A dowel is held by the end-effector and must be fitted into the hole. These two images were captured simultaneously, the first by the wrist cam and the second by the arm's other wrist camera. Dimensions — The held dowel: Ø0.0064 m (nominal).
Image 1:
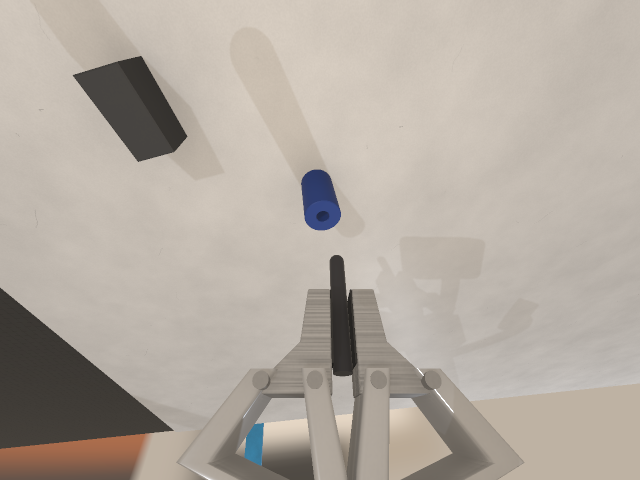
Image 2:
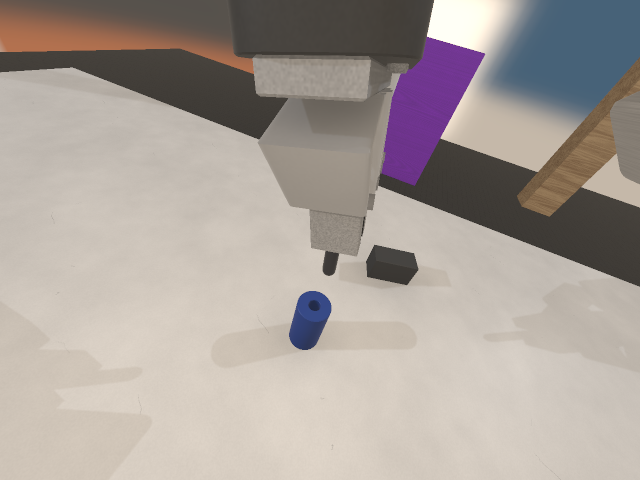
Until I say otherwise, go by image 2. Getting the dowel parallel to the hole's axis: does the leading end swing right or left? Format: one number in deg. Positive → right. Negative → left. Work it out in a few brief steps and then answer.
Leading end at [328, 273]
10 mm back along its center line: [331, 258]
If it were straight, that would be at [333, 260]
The difference has a component of 2.5 px left
At about 2.2 px/mm, that's 2.5 / 2.2 = 1.1 mm
Its rear end leans asin(1.1 / 10) = 6° that way, so its leading end points right
So: -6

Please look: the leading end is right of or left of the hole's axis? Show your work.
Leading end at [328, 273], hole at [314, 305]
Gap along the axis ≈ 32.2 mm
Pushed straight in, it lands at [315, 309]
Its miss has a component of 1.7 px right
Scale that way ≈ 1.76 px/mm
Offset = 1.7 / 1.76 = 1.0 mm
So: Right

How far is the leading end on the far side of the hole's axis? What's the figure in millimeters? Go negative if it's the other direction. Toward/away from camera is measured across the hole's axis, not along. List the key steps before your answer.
Image 2: leading end at [328, 273], hole at [314, 305]
Image 1: leading end at [336, 256], hole at [322, 216]
Let g be the gap along the axis, d the offset away from image 2's camera, and s the offset to the right in image 2
s ≈ 1.0 mm
In image 2 it looks 15.8 mm out along the axis: 0.55 g + 0.83 d = 15.8
In image 1 it looks 18.6 mm out along the axis: 0.59 g - 0.12 d - 0.8 s = 18.6
Solving: g = 32.4 mm, d = -2.4 mm
So: -2.4
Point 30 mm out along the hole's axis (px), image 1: [330, 255]
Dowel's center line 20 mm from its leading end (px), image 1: [338, 296]
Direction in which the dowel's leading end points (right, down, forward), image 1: [0.00, -0.74, 0.67]
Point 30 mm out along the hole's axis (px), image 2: [326, 272]
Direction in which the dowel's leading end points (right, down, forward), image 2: [-0.13, 0.81, 0.57]
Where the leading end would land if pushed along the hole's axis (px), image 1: [327, 214]

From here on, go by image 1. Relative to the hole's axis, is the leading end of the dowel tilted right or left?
Right
